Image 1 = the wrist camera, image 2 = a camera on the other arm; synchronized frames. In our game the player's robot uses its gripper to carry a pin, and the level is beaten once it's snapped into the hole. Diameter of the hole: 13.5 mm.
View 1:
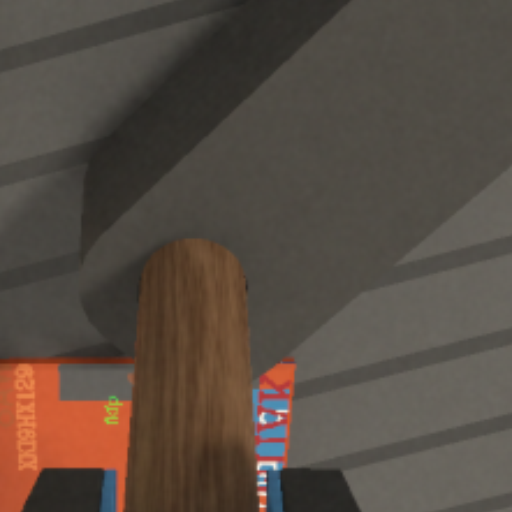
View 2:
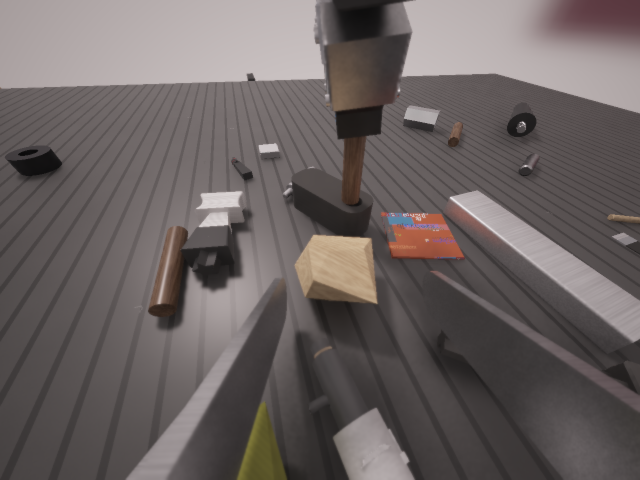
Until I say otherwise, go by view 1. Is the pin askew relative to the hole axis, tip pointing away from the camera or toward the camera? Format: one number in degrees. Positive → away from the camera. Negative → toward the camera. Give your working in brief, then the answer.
If it were straight, the pin would be seen about 32° from end-on
It's seen about 30° from end-on
Its tail end leans 32 - 30 = 2° toward the camera, so its tip points away from the camera
=> 2

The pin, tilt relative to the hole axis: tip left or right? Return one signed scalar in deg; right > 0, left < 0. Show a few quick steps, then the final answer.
Tip at [193, 284]
30 mm back along its center line: [192, 434]
If it were straight, that would be at [207, 441]
The difference has a component of 14.2 px left
At about 9.96 px/mm, that's 14.2 / 9.96 = 1.4 mm
Its tail end leans asin(1.4 / 30) = 3° that way, so its tip points right
=> 3

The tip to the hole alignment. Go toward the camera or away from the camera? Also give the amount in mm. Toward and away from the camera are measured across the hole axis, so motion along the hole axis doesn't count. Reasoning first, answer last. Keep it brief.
View 1: tip at [193, 284], hole at [192, 292]
View 2: tip at [350, 199], hole at [353, 200]
Let g be the gap along the axis, d the offset away from view 1's camera, and s the offset to the right in view 1
s ≈ 0.1 mm
In view 1 it looks -1.0 mm out along the axis: 0.53 g + 0.85 d = -1.0
In view 2 it looks 1.1 mm out along the axis: 0.81 g + 0.14 d + 0.56 s = 1.1
Solving: g = 1.7 mm, d = -2.2 mm
=> 2.2 mm away
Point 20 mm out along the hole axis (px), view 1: [201, 390]
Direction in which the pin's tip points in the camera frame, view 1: [-0.01, -0.46, 0.89]
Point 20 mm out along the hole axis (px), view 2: [356, 176]
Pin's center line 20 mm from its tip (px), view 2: [352, 174]
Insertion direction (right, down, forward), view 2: [-0.04, 0.72, 0.70]
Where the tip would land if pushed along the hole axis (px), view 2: [349, 200]
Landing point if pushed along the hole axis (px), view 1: [192, 277]
